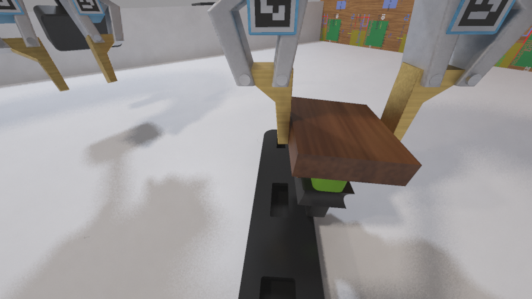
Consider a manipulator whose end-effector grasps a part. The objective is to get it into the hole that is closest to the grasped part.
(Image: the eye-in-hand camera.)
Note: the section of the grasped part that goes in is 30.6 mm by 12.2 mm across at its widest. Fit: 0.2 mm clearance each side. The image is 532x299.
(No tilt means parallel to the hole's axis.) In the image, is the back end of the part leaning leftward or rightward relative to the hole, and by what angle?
Rightward, 8°

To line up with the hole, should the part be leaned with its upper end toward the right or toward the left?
Its upper end should be leaned toward the left.

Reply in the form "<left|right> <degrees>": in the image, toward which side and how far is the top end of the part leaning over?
right 8

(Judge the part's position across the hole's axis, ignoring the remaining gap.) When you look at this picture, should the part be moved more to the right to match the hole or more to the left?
left

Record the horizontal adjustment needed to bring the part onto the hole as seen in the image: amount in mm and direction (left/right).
22 mm left

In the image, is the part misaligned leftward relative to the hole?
No

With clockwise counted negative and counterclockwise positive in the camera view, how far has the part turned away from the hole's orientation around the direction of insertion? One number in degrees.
+3°

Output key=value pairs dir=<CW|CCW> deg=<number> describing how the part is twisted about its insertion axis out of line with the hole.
dir=CCW deg=3

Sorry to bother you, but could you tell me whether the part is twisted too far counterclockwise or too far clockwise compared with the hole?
Counterclockwise
